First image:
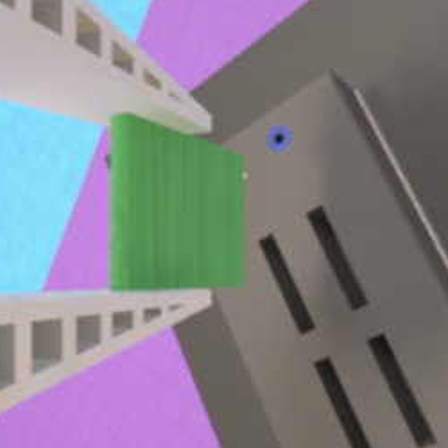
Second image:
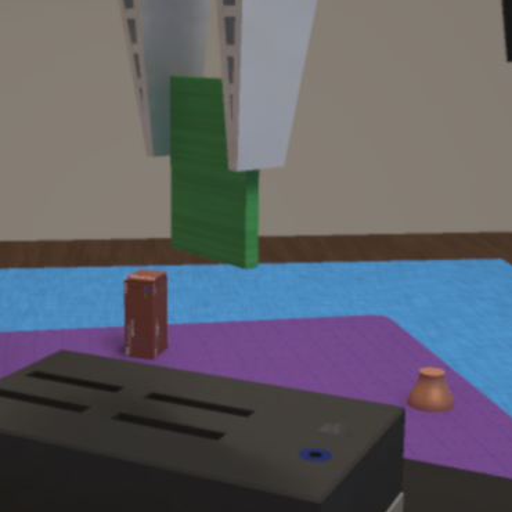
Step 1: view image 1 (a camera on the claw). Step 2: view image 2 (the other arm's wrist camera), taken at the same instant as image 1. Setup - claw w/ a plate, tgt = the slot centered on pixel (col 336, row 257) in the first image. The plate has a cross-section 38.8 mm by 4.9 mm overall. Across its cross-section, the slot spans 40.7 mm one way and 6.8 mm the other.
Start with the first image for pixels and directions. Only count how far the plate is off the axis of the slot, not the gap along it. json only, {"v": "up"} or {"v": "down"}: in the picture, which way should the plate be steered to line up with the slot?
{"v": "down"}
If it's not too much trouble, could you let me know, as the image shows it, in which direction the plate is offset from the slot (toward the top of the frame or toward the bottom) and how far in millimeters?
Toward the top of the frame, 8.3 mm
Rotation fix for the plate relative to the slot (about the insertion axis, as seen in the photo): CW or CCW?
CCW
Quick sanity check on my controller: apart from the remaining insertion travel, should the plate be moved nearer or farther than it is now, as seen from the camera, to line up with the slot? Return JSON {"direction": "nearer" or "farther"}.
{"direction": "nearer"}
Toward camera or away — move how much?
12.7 mm toward the camera.
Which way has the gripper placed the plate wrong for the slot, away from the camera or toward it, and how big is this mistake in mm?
Away from the camera, 12.7 mm.
